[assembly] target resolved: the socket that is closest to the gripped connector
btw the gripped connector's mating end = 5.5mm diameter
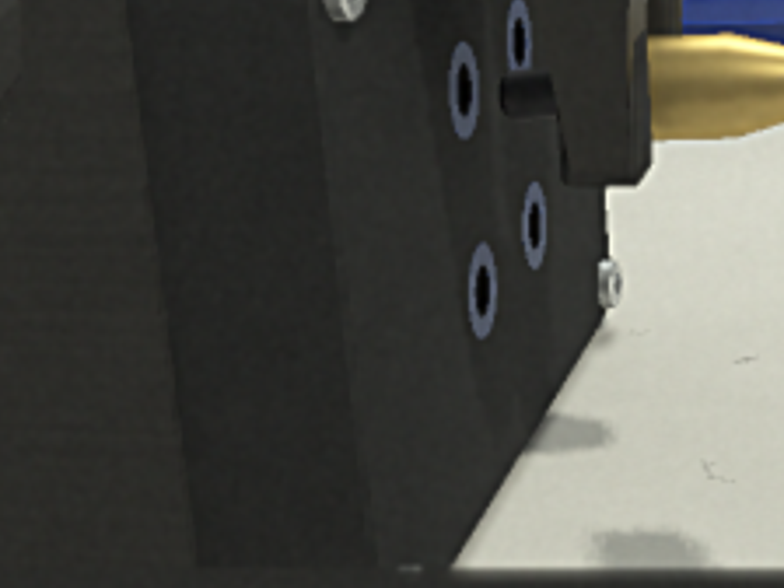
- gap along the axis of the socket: 6.3 mm
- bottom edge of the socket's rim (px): (464, 117)
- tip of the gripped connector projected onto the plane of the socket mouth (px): (447, 96)
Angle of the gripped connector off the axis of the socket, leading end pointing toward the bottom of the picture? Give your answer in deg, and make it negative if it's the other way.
+1.4
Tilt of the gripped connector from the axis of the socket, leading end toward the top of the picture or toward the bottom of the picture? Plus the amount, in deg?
1.4° down
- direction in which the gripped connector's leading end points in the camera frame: [-0.95, 0.04, 0.31]
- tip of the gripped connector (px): (504, 95)
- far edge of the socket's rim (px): (471, 90)
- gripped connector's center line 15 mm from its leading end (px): (640, 89)
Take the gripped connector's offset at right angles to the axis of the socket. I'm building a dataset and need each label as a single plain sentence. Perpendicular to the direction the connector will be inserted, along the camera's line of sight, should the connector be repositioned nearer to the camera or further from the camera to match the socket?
It should be repositioned further from the camera.
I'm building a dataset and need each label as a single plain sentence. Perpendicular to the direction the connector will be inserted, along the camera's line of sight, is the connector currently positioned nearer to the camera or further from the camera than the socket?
It is positioned nearer to the camera.
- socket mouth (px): (463, 90)
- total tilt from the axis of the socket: 1.7°
